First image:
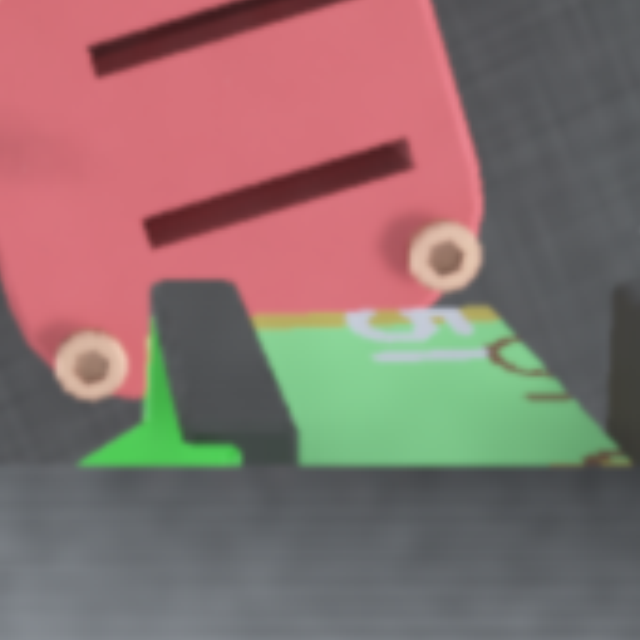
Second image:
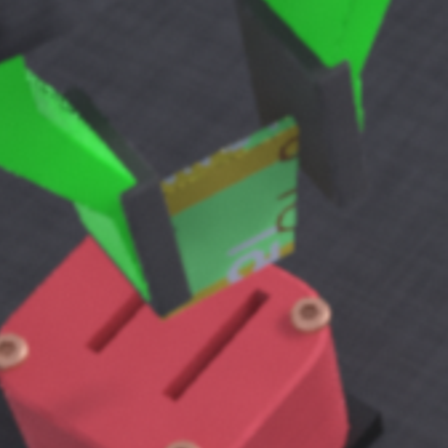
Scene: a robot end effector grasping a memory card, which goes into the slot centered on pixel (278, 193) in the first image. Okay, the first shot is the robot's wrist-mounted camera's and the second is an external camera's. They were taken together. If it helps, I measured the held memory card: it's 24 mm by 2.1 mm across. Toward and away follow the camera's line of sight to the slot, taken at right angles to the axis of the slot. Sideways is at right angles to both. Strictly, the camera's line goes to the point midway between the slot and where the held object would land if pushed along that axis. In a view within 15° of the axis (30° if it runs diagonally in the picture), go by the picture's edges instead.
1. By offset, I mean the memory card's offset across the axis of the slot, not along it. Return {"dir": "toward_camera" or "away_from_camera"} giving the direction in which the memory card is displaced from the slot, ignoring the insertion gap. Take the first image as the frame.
{"dir": "away_from_camera"}
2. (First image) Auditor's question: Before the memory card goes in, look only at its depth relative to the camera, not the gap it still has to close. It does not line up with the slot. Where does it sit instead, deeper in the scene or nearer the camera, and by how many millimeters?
Deeper in the scene, 6 mm
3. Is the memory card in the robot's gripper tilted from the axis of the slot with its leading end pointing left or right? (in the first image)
Left
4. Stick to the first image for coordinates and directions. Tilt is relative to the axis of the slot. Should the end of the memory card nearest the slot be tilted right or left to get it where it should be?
right
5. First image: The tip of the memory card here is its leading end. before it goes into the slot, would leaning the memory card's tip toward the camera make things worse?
yes
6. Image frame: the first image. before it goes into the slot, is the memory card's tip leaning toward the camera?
yes
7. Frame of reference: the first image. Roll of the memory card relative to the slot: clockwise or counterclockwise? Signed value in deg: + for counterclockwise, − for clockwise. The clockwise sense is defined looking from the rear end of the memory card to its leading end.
-18
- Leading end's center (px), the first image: (338, 323)
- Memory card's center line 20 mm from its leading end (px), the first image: (418, 442)
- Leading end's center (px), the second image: (224, 281)
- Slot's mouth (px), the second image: (217, 343)
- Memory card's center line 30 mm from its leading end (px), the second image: (224, 164)
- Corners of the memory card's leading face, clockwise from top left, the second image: (154, 312), (285, 242), (292, 251), (161, 322)
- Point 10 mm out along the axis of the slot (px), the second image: (207, 309)
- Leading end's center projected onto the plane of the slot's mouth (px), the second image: (244, 360)
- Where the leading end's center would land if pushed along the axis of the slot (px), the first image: (296, 253)
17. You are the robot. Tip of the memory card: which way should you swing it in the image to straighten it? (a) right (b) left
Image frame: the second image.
a
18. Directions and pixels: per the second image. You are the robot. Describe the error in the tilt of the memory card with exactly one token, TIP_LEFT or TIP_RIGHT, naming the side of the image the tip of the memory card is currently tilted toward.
TIP_LEFT
